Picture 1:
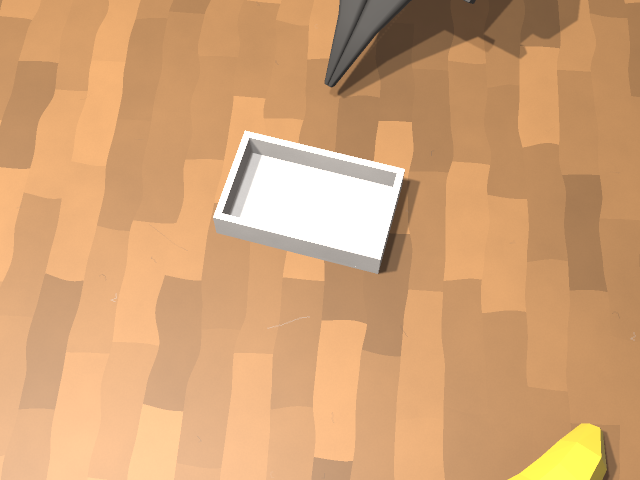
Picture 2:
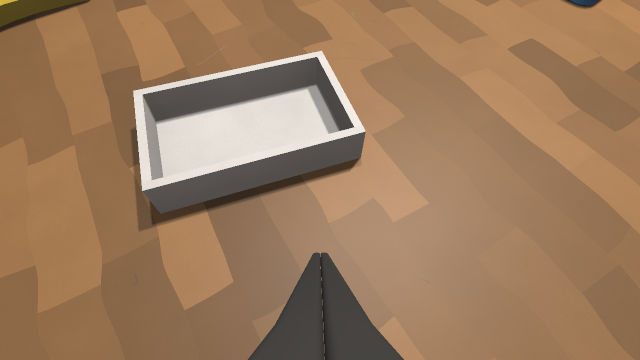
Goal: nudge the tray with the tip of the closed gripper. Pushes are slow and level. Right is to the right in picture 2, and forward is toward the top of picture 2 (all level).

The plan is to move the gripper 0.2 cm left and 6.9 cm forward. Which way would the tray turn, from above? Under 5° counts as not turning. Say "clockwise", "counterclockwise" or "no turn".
counterclockwise

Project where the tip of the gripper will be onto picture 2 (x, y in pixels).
(316, 121)

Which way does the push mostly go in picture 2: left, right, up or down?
up

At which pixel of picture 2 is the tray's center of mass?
(249, 128)

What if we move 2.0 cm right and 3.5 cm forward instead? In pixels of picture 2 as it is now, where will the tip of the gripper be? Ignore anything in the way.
(366, 180)

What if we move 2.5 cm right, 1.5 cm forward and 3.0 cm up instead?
(396, 182)

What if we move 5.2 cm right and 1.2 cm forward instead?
(452, 229)
